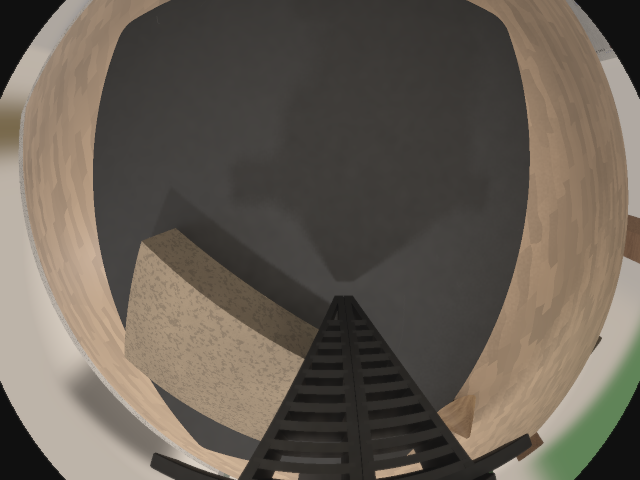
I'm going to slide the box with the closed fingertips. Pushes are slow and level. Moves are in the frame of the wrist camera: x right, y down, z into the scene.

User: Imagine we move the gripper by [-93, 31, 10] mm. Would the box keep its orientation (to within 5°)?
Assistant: No
